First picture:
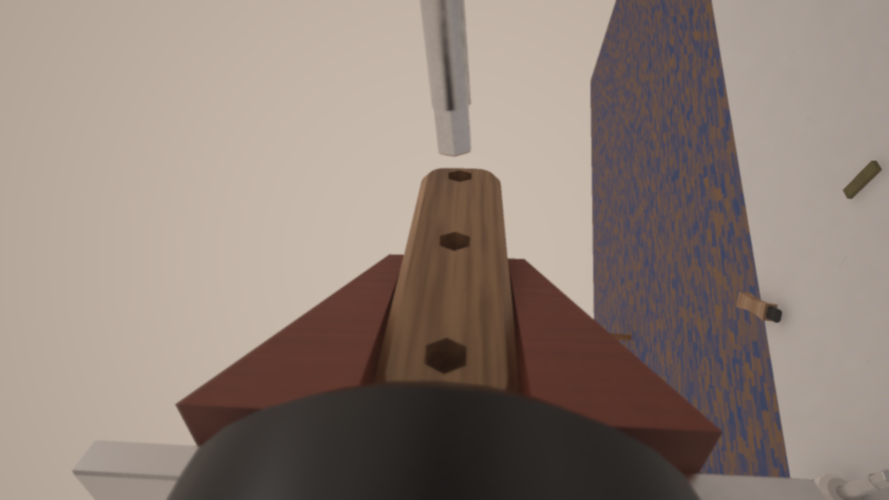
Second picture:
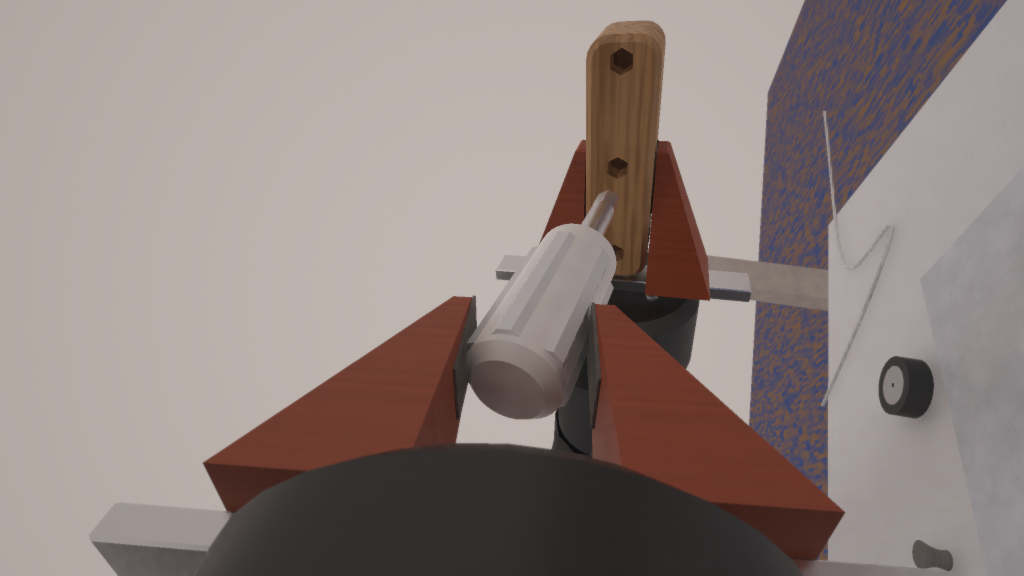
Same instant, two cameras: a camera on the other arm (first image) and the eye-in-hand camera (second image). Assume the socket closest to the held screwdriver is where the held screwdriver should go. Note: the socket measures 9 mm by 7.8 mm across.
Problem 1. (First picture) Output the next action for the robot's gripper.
Swing the held screwdriver's tail end 6 deg to the right, pivoting on its tip. Move the held screwdriver 2 mm away from the viewer. Then slide it straight in.
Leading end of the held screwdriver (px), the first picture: (455, 150)
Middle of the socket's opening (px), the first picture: (454, 240)
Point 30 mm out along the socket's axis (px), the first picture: (456, 125)
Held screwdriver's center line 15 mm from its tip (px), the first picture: (449, 79)
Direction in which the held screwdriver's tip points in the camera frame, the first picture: [0.09, 0.81, 0.58]
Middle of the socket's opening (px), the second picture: (617, 168)
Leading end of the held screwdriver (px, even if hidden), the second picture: (608, 199)
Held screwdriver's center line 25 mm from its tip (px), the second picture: (591, 232)
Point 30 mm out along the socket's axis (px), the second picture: (607, 200)
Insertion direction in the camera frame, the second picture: [0.27, -0.57, 0.78]
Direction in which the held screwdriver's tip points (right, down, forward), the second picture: [0.36, -0.56, 0.75]
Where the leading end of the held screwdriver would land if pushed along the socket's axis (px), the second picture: (617, 172)
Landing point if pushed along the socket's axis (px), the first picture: (454, 244)
